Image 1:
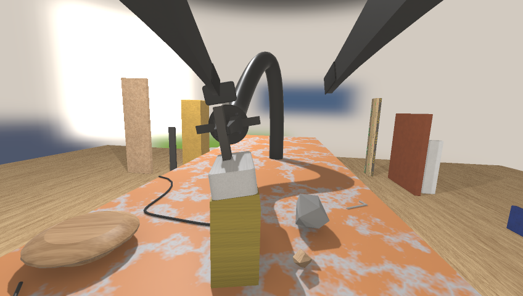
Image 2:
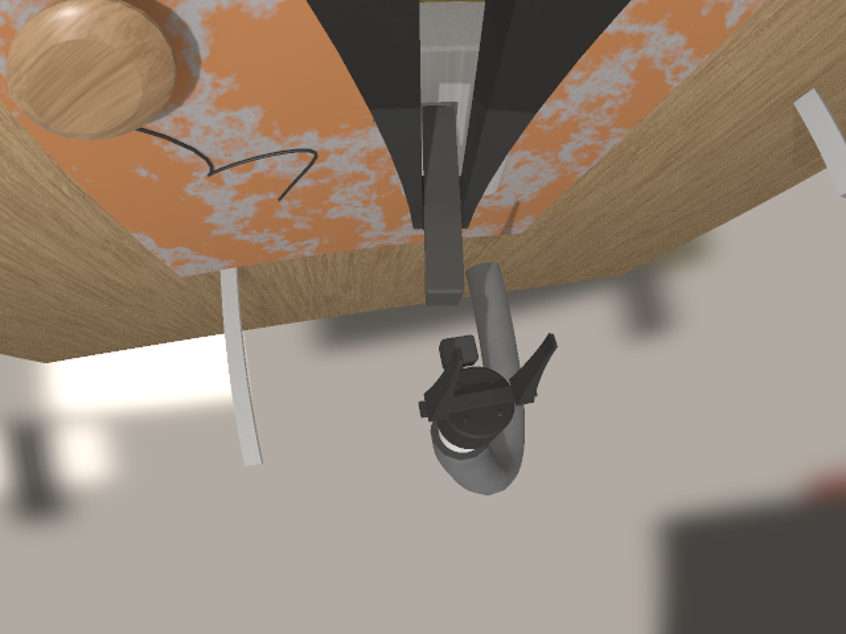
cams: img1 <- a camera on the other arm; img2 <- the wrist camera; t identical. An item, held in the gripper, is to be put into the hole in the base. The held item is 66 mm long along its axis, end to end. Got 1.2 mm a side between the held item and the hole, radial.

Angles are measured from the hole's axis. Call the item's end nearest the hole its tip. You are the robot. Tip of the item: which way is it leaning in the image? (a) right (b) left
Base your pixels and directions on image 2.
a

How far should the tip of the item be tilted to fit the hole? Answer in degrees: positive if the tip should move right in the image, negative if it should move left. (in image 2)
-3°
